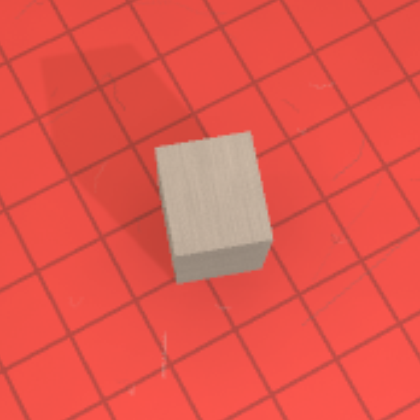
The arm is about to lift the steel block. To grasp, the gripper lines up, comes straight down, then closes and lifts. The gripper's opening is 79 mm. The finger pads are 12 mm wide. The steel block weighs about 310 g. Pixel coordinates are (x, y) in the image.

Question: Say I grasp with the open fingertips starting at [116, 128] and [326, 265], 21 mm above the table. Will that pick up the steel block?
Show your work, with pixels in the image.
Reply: Way in: clear.
The fingers overlap it by 21 mm from their tips.
Width at the pads: 41 mm
Once gripped, the pads press on it about 15° from head-on.
Weight: about 310 g
Center of mass: [211, 212], 6 mm horizontally from the middle of where it's gripped
The pads can hold that.
Answer: Yes.
